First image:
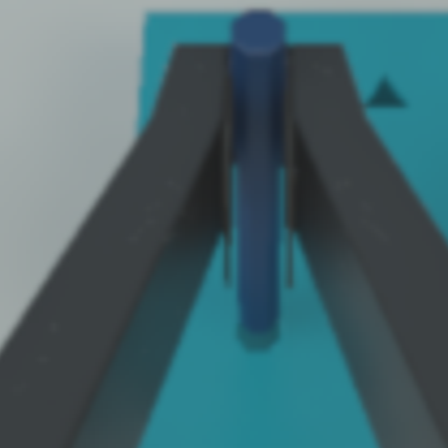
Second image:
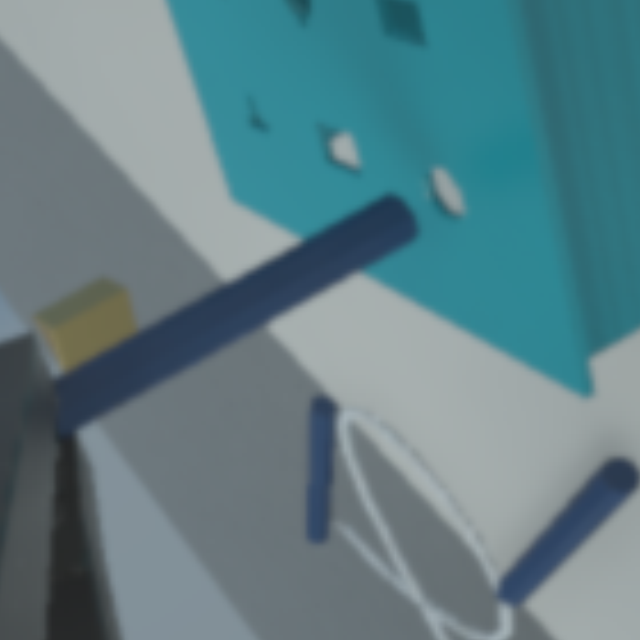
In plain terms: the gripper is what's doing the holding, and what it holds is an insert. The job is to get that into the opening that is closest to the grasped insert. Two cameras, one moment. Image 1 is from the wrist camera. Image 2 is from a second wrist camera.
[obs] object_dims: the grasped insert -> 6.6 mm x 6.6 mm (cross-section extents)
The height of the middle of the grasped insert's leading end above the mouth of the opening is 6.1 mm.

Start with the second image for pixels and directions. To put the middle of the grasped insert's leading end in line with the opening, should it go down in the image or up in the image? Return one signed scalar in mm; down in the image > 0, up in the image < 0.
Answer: 0.0
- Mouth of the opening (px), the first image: [258, 331]
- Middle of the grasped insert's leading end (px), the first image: [258, 315]
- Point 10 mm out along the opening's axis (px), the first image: [258, 304]
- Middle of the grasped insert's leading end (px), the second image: [403, 216]
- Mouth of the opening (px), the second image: [442, 194]
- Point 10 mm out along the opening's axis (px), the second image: [377, 230]
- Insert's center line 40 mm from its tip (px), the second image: [135, 366]
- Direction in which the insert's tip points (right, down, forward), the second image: [0.87, -0.48, 0.13]
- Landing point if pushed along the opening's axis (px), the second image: [442, 194]
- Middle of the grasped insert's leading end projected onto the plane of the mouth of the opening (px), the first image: [258, 331]
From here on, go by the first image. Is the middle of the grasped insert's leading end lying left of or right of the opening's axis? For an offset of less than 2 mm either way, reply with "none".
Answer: none
